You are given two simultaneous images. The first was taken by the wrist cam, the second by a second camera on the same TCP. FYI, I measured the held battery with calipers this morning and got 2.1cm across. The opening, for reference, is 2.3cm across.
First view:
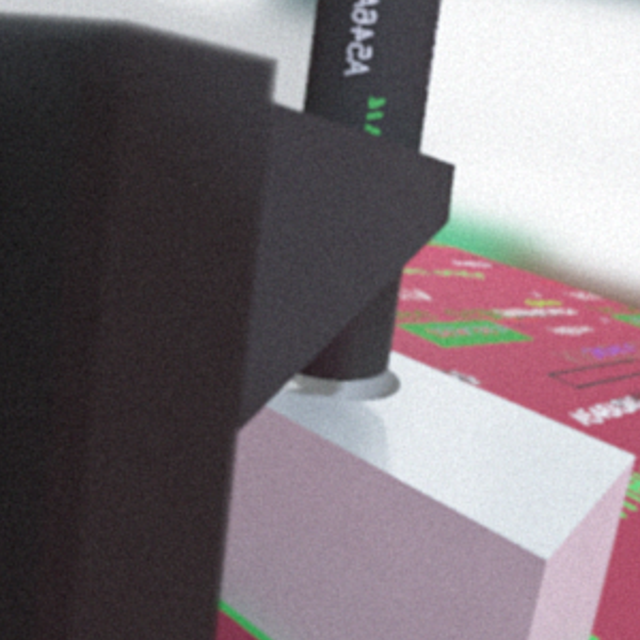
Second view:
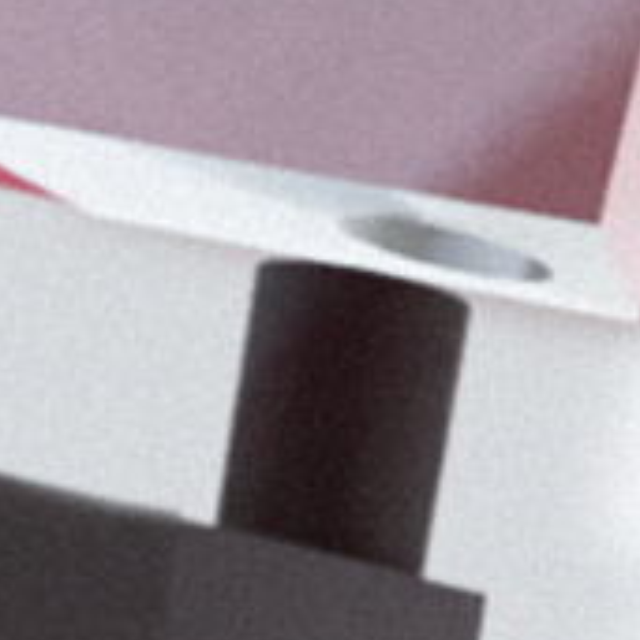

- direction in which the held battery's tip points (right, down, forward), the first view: [-0.15, 0.99, 0.09]
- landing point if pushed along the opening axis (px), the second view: [380, 217]
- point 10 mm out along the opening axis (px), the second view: [423, 347]
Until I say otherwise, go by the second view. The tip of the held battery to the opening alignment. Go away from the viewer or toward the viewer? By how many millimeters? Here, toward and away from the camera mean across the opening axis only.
away, 8.6 mm
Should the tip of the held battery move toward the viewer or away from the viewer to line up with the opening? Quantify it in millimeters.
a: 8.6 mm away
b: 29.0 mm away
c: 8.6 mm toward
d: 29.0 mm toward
a
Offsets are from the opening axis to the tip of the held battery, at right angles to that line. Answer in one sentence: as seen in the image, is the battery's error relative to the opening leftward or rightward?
Its error is leftward.
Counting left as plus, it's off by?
6.9 mm
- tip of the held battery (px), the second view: [365, 285]
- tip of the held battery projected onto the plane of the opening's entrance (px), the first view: [323, 394]
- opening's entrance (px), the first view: [343, 374]
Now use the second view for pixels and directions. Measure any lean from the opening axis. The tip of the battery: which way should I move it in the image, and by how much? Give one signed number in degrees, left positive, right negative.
-2.9°
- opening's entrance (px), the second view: [445, 250]
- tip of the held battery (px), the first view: [330, 359]
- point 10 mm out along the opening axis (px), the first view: [352, 324]
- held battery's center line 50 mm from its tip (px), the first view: [369, 76]
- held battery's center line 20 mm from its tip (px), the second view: [330, 491]
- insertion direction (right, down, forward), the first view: [-0.20, 0.97, 0.11]
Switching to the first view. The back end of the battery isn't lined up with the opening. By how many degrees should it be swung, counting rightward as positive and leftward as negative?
+3.1°
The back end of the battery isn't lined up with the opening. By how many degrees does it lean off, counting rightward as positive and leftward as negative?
-3.1°
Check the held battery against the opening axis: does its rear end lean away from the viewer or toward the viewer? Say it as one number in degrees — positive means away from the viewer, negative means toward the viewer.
1.4
